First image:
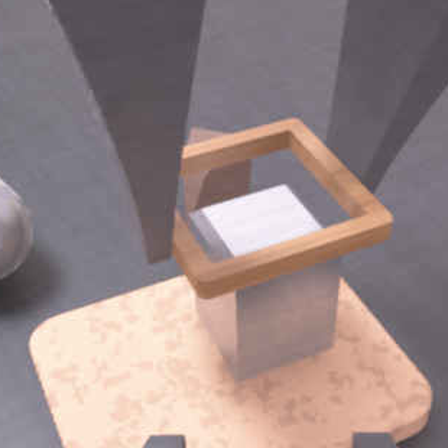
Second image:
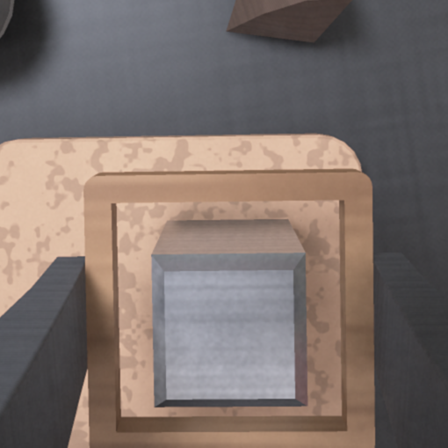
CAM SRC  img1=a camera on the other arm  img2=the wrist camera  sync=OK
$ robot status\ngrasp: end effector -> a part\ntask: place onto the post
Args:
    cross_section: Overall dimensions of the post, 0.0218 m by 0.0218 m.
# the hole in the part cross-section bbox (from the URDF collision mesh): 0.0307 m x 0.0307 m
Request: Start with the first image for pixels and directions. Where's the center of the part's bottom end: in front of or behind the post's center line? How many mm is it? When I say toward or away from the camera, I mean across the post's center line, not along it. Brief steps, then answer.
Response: The first image: leading end at [254, 208], post at [263, 222]
The second image: leading end at [229, 306], post at [229, 335]
Let g be the gap along the axis, d the offset away from the first image's camera, and s the offset to the right in the first image
s ≈ -1.8 mm
In the first image it looks 2.6 mm out along the axis: 0.78 g + 0.63 d = 2.6
In the second image it looks -3.7 mm out along the axis: 0.32 g - 0.85 d + 0.42 s = -3.7
Solving: g = 0.4 mm, d = 3.6 mm
Answer: 3.6 mm behind
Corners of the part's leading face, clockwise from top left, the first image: [127, 181], [296, 135], [393, 239], [201, 303]
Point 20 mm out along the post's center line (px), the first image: [264, 130]
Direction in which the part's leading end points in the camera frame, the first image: [0.01, 0.73, 0.69]
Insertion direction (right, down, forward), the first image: [0.01, 0.73, 0.68]
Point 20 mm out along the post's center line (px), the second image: [230, 396]
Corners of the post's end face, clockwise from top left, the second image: [164, 271], [293, 270], [295, 398], [166, 399]
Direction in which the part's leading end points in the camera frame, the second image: [0.03, -0.03, 1.00]
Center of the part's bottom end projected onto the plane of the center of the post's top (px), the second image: [229, 306]
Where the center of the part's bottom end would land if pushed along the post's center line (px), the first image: [254, 210]
